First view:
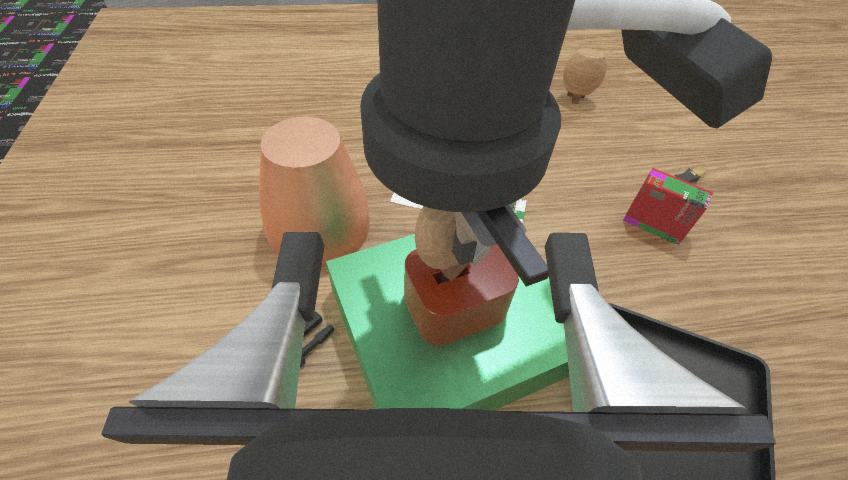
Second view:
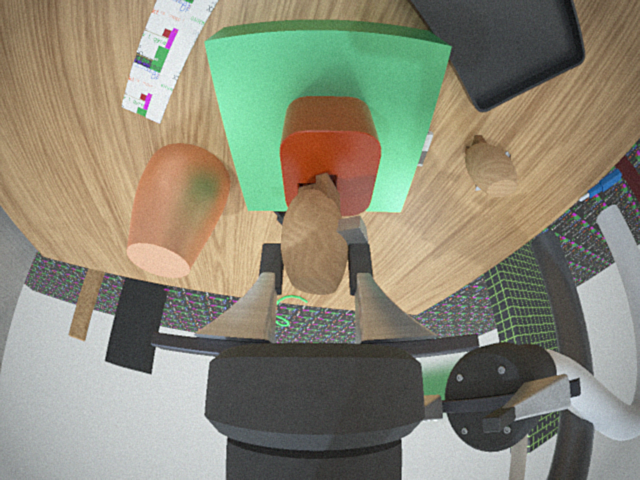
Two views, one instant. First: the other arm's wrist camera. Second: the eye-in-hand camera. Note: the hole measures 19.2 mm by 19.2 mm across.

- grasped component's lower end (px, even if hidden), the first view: (450, 262)
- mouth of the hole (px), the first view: (446, 265)
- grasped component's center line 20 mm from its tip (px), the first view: (449, 241)
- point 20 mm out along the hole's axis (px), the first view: (449, 243)
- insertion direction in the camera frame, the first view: [-0.04, 0.62, 0.78]
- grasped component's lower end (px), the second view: (317, 187)
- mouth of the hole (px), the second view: (317, 189)
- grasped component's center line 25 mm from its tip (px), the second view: (316, 230)
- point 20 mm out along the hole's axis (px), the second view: (317, 219)
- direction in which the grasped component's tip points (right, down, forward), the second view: [0.03, -0.90, 0.42]
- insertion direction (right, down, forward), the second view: [0.01, -0.84, 0.54]
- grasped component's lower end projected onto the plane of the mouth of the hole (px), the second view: (317, 185)
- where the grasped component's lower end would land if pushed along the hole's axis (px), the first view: (450, 263)

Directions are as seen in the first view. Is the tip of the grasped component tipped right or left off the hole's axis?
right

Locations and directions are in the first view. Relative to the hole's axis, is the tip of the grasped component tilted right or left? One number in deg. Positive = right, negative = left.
7

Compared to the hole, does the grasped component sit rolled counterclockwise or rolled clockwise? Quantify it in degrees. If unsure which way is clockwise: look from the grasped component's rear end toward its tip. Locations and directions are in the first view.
counterclockwise, 23°

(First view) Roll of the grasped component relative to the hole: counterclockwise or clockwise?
counterclockwise

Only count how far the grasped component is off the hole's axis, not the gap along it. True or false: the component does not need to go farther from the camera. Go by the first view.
True

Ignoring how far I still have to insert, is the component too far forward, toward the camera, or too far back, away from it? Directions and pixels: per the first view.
It's too far back.

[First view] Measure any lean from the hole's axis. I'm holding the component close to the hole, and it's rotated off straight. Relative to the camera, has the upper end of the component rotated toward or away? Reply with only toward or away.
toward

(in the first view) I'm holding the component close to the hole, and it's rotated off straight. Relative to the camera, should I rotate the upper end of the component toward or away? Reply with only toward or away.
away

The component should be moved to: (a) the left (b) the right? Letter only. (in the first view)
a

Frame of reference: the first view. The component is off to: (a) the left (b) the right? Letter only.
b
